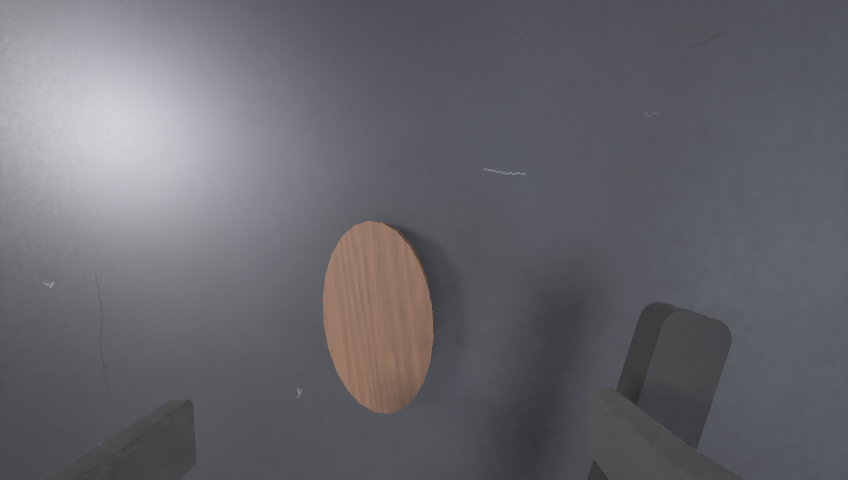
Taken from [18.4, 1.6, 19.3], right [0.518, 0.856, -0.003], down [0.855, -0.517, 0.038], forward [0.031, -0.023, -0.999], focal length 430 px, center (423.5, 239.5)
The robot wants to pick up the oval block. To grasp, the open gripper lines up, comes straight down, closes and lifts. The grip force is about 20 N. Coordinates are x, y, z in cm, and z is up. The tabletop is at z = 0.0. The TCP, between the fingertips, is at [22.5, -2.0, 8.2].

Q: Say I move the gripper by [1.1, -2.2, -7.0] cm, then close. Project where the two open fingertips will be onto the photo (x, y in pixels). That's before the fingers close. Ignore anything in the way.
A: [253, 401] and [495, 394]

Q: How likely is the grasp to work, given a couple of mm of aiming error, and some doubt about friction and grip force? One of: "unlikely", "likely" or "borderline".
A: borderline

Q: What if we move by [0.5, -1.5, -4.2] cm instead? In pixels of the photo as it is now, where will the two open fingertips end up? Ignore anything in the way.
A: [229, 408] and [515, 400]

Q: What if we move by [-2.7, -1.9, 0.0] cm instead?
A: [79, 384] and [473, 373]
